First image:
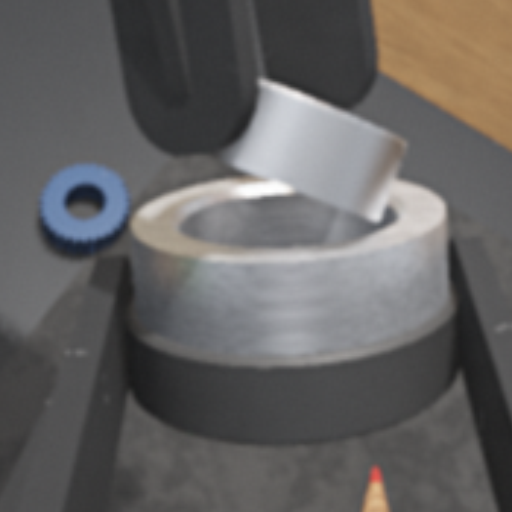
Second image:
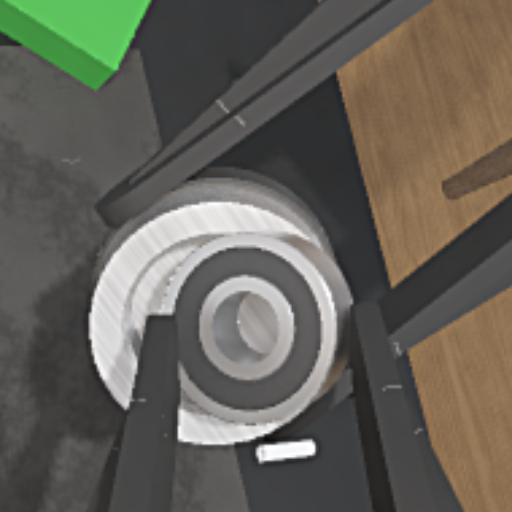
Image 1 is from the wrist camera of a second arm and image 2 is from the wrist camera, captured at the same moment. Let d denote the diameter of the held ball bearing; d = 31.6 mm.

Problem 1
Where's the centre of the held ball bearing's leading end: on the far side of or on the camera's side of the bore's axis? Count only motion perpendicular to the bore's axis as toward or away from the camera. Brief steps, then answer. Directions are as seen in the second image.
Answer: The second image: leading end at (269, 320), bore at (217, 325)
The first image: leading end at (272, 179), bore at (289, 211)
Let g be the gap along the axis, d the offset away from the second image's camera, and s the offset to the right in the second image
s ≈ 9.2 mm
In the second image it looks -0.4 mm out along the axis: 0.35 g + 0.93 d - 0.06 s = -0.4
In the first image it looks 4.6 mm out along the axis: 0.96 g + 0.13 d - 0.24 s = 4.6
Solving: g = 7.4 mm, d = -2.6 mm
Answer: camera's side
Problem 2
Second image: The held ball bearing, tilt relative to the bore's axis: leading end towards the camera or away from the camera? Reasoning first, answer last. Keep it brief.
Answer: Leading end at (269, 320)
10 mm back along its center line: (248, 326)
If it were straight, that would be at (272, 341)
The difference has a component of 14.8 px towards the camera
At about 5.74 px/mm, that's 14.8 / 5.74 = 2.6 mm
Its tail end leans asin(2.6 / 10) = 15° that way, so its leading end points away from the camera
Answer: away
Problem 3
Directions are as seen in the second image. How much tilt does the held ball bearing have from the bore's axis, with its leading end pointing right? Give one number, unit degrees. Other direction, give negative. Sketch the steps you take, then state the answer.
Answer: Leading end at (269, 320)
10 mm back along its center line: (248, 326)
If it were straight, that would be at (272, 341)
The difference has a component of 23.0 px left
At about 6.01 px/mm, that's 23.0 / 6.01 = 3.8 mm
Its tail end leans asin(3.8 / 10) = 22° that way, so its leading end points right
Answer: 22
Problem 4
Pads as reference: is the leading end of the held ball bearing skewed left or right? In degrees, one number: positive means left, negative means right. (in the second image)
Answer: -21
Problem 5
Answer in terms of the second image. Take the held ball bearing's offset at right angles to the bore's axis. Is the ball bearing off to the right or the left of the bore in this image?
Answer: The right
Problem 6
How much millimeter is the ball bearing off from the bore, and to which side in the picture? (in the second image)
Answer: 9.2 mm to the right
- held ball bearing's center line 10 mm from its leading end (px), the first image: (299, 111)
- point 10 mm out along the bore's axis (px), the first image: (286, 145)
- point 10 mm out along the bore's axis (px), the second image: (218, 346)
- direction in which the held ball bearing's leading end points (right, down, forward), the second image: [0.32, 0.10, 0.94]
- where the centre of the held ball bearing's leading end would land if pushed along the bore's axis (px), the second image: (266, 305)
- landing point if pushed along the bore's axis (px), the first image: (274, 231)
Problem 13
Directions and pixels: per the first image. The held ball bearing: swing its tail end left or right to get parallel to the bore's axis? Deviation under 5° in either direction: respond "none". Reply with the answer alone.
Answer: left
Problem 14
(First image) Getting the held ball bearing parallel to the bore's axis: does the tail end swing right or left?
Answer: left
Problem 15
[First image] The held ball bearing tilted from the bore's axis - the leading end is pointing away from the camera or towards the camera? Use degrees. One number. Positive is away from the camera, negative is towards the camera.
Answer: -13
